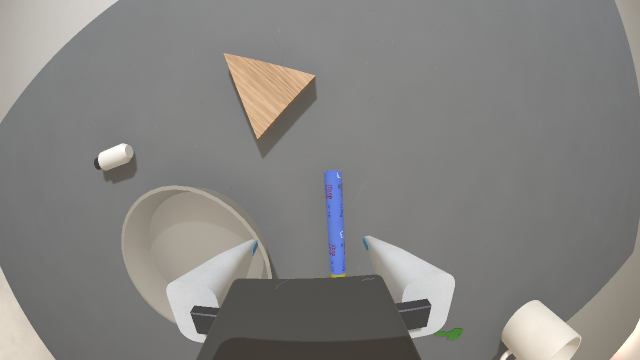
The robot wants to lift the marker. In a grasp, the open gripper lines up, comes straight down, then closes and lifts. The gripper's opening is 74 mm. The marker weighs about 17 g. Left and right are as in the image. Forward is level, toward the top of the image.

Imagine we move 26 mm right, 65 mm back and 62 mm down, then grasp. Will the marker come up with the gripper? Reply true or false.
true

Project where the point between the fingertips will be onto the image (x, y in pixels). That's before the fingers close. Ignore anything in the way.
(336, 275)

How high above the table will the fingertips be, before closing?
8 mm

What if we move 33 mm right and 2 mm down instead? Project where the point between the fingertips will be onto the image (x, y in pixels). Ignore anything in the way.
(356, 239)

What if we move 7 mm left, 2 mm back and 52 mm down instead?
(302, 220)

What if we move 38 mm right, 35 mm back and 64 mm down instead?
(349, 247)

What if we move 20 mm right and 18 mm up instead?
(341, 252)

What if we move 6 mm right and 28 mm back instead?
(318, 276)

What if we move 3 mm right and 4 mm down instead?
(314, 239)

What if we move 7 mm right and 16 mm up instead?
(321, 251)
